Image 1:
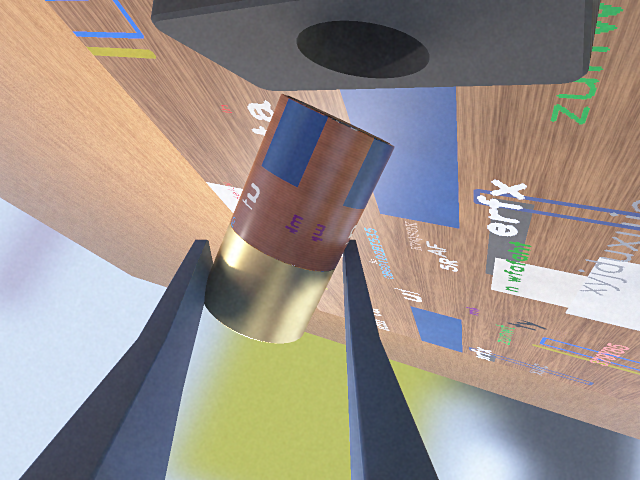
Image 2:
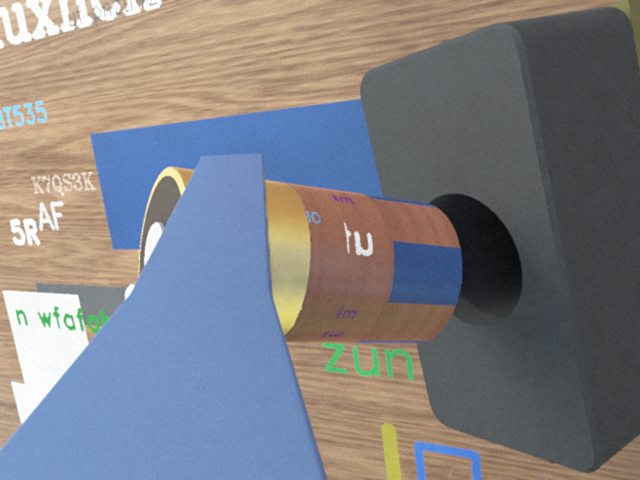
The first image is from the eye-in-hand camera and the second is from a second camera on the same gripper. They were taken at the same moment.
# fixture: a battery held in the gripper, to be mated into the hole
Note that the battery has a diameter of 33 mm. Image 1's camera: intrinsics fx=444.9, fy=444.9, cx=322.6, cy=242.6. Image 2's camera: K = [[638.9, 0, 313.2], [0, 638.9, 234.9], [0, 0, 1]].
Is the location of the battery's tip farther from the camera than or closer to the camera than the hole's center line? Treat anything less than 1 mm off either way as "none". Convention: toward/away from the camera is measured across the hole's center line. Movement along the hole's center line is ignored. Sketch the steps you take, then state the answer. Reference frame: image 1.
Image 1: leading end at (339, 119), hole at (362, 53)
Image 2: leading end at (415, 272), hole at (464, 260)
Let g be the gap along the axis, d the offset away from image 1's camera, and s the offset to the right in image 1
s ≈ -3.3 mm
In image 1 it looks 16.7 mm out along the axis: 0.93 g + 0.37 d + 0.01 s = 16.7
In image 2 it looks -2.0 mm across the axis (down is positive): -0.74 d + 0.67 s = -2.0
Solving: g = 18.1 mm, d = -0.3 mm
Answer: none
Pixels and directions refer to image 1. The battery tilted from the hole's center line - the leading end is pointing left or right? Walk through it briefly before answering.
Leading end at (339, 119)
50 mm back along its center line: (268, 279)
If it were straight, that would be at (310, 304)
The difference has a component of 48.4 px left
At about 3.54 px/mm, that's 48.4 / 3.54 = 13.7 mm
Its tail end leans asin(13.7 / 50) = 16° that way, so its leading end points right
Answer: Right
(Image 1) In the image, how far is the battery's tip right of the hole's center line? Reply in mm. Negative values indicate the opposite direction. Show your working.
Leading end at (339, 119), hole at (362, 53)
Gap along the axis ≈ 18.1 mm
Pushed straight in, it lands at (349, 51)
Its miss has a component of 12.5 px left
Scale that way ≈ 3.79 px/mm
Offset = 12.5 / 3.79 = 3.3 mm
Answer: -3.3
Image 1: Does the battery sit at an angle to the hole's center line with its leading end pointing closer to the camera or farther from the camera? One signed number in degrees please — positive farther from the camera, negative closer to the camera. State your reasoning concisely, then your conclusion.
If it were straight, the battery would be seen about 76° from end-on
It's seen about 91° from end-on
Its tail end leans 91 - 76 = 15° farther from the camera, so its leading end points closer to the camera
Answer: -15
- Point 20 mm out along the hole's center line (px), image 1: (350, 128)
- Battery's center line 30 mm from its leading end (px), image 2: (303, 263)
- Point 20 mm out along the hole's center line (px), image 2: (406, 285)
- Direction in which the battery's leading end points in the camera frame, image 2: [0.88, 0.09, 0.48]
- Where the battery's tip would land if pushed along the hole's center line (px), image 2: (467, 250)
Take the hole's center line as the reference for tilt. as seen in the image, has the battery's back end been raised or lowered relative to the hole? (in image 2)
it's been raised.
